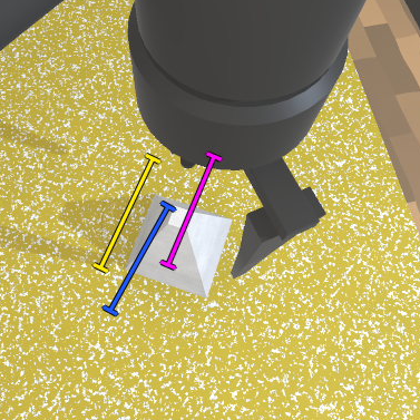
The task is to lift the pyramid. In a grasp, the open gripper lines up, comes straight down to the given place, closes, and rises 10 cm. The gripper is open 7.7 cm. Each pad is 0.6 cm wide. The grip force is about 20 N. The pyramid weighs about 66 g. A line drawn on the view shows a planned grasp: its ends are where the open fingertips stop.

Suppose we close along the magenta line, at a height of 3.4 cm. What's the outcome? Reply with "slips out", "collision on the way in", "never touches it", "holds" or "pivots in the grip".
holds
